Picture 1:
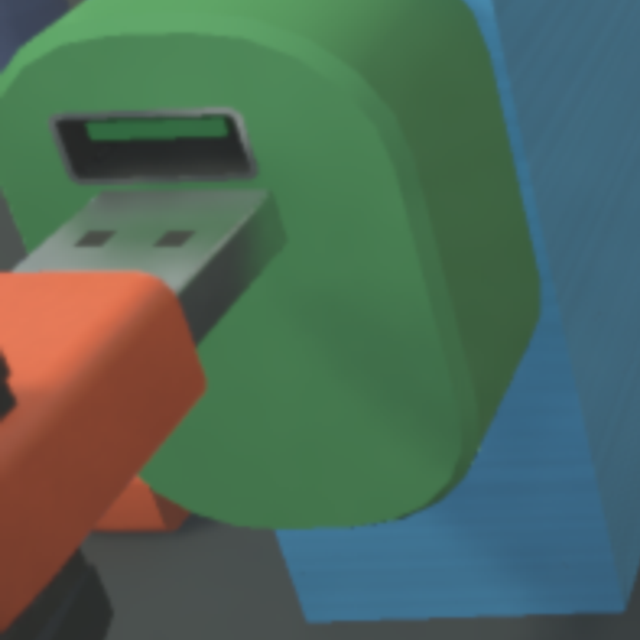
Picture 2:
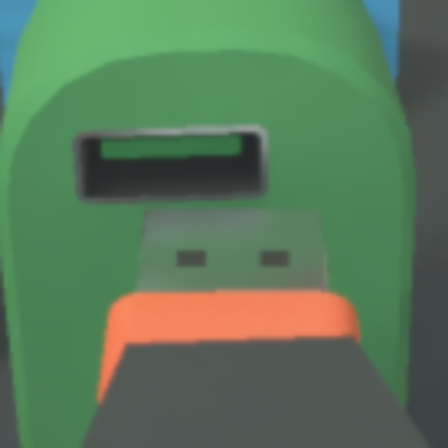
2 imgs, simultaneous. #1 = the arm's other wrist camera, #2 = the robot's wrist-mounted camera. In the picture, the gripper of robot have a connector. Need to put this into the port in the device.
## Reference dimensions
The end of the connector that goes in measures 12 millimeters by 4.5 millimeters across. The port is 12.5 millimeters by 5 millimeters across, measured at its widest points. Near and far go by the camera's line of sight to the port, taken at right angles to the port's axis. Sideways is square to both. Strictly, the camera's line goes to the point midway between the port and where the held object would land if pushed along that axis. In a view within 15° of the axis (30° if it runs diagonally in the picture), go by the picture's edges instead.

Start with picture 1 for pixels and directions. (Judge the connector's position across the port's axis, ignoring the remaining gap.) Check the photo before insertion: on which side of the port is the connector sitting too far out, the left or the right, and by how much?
The right, 5.2 mm
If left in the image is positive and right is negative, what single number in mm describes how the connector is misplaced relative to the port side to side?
-5.2 mm
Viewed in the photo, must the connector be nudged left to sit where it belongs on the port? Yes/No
Yes
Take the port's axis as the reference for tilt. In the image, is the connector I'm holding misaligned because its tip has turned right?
Yes
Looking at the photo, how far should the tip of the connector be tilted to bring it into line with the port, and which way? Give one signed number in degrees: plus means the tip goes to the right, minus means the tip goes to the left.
-2°
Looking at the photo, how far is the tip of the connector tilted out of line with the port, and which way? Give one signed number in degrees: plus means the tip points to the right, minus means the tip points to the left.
2°
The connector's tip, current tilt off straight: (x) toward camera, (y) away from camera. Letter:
x
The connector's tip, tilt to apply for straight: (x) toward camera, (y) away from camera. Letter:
y
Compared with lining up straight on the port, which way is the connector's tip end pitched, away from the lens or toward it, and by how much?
Toward the lens, 2°
